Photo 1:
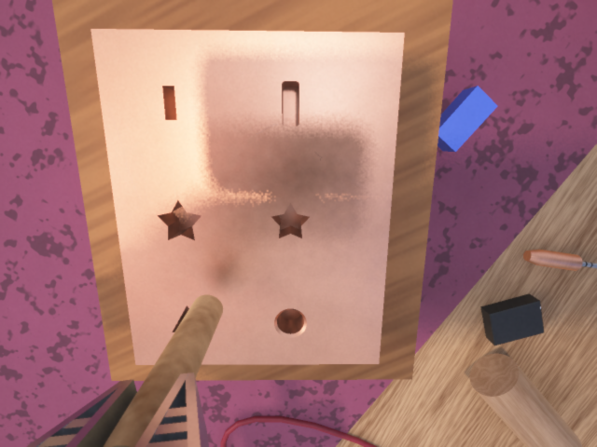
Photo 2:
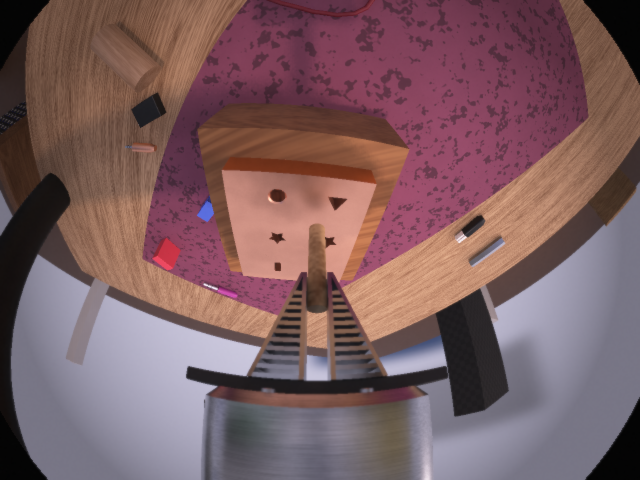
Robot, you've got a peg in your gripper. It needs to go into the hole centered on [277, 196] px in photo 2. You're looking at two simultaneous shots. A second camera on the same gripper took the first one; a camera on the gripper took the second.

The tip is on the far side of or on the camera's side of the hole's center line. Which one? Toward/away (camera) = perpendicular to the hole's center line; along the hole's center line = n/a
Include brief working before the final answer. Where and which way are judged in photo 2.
Photo 2: tip at [316, 229], hole at [277, 196]
Photo 1: tip at [207, 308], hole at [290, 323]
Let g be the gap along the axis, d the offset away from photo 2's camera, and s the offset to the right in photo 2
s ≈ 27.3 mm
In photo 2 it looks 14.8 mm out along the axis: 0.62 g + 0.77 d - 0.12 s = 14.8
In photo 1 it looks -4.3 mm out along the axis: 0.51 g - 0.86 d + 0.01 s = -4.3
Solving: g = 13.0 mm, d = 13.0 mm
So: far side
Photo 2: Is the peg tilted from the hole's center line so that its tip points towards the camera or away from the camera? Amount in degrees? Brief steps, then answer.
Tip at [316, 229]
50 mm back along its center line: [317, 300]
If it were straight, that would be at [317, 300]
The difference has a component of 0.0 px away from the camera
At about 0.89 px/mm, that's 0.0 / 0.89 = 0.0 mm
Its rear end leans asin(0.0 / 50) = 0° that way
So: 0°
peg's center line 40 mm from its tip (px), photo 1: [159, 401]
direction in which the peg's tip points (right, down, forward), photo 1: [-0.01, -0.25, 0.97]
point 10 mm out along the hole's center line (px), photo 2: [275, 206]
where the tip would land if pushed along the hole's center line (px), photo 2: [316, 215]
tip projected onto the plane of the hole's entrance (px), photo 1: [216, 291]
